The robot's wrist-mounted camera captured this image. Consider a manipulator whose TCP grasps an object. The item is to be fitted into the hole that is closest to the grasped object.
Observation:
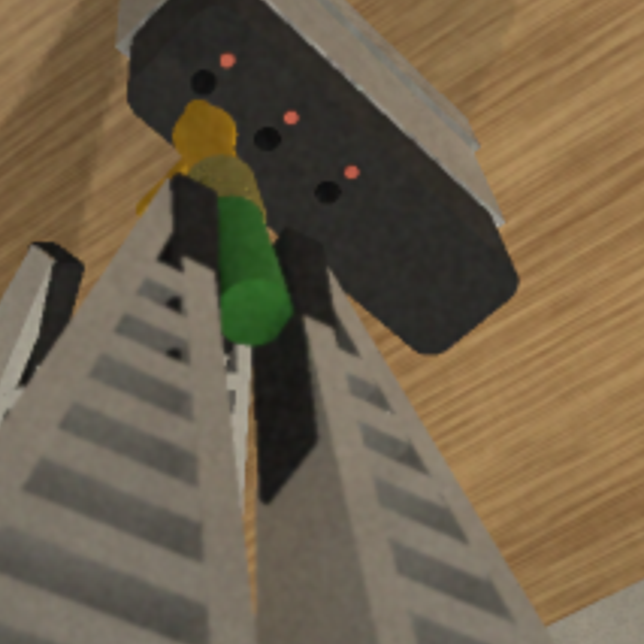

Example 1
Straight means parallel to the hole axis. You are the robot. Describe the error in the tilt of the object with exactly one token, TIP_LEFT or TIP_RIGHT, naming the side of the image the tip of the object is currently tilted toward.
TIP_LEFT
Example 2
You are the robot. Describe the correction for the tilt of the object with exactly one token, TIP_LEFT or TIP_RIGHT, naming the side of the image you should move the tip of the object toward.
TIP_RIGHT
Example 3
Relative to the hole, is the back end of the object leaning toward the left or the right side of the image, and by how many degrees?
Toward the right side, 5.0 degrees
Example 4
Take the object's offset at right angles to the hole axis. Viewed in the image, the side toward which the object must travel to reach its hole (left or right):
Right
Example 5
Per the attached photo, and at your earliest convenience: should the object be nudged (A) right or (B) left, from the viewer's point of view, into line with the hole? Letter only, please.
A
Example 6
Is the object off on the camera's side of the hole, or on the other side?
the camera's side
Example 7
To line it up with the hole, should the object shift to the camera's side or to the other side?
the other side
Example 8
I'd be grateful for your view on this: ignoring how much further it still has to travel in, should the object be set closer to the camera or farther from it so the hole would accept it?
farther
